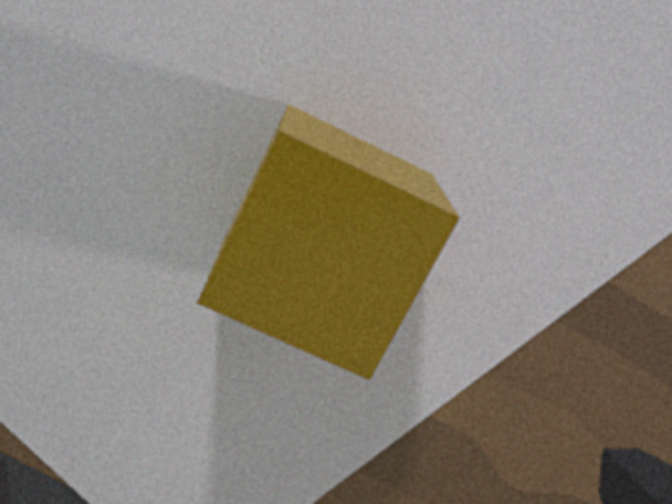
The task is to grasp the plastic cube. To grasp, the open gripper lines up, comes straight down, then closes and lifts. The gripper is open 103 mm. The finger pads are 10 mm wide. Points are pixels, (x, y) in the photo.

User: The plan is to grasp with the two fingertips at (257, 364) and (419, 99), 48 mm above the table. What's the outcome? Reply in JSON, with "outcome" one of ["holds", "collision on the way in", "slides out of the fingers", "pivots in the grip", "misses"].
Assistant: {"outcome": "holds"}
